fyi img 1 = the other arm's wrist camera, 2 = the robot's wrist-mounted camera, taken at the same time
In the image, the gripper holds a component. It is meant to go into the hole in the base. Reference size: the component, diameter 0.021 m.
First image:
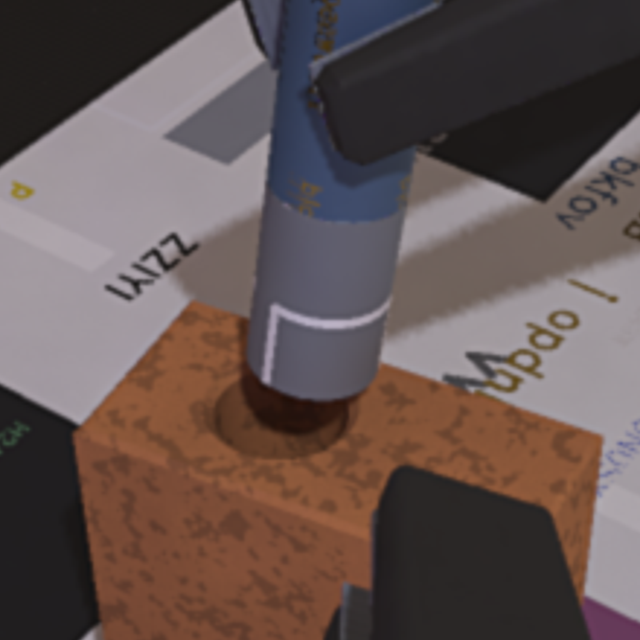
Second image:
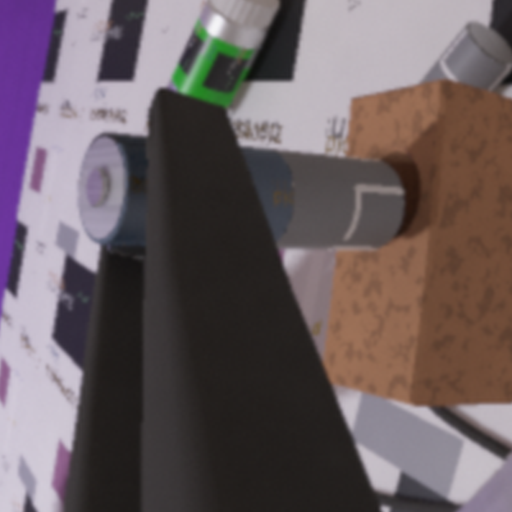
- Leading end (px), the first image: [312, 359]
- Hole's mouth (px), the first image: [281, 405]
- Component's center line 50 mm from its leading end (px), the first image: [353, 75]
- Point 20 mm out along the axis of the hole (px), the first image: [277, 307]
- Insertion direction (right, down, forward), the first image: [-0.01, 0.69, 0.73]
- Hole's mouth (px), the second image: [386, 194]
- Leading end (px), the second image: [372, 204]
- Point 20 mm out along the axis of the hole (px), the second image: [319, 183]
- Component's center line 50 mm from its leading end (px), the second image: [191, 193]
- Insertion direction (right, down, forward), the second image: [0.92, 0.16, 0.37]
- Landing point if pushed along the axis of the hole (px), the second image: [396, 209]
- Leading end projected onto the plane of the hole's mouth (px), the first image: [313, 395]

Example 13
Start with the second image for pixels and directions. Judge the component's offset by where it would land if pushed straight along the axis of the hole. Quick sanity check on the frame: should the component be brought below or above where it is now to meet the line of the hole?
Above

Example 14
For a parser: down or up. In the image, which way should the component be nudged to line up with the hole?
up

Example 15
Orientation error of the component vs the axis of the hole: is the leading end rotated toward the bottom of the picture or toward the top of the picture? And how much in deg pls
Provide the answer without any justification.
Up, 4°

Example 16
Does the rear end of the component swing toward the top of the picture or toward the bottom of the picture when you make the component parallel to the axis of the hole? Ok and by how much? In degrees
Up, 4°

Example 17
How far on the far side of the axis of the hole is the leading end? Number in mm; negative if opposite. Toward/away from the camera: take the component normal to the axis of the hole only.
-4.8

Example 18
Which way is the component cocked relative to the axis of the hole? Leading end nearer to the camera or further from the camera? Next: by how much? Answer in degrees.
Further, 7°

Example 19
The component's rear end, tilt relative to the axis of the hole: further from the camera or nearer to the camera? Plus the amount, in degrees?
Nearer, 7°
